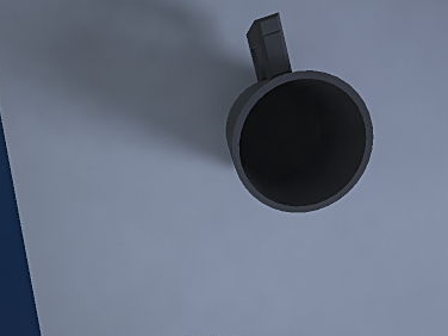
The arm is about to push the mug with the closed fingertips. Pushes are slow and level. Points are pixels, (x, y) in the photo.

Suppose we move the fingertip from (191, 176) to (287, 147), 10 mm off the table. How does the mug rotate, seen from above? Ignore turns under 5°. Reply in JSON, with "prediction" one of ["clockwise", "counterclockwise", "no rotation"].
{"prediction": "counterclockwise"}
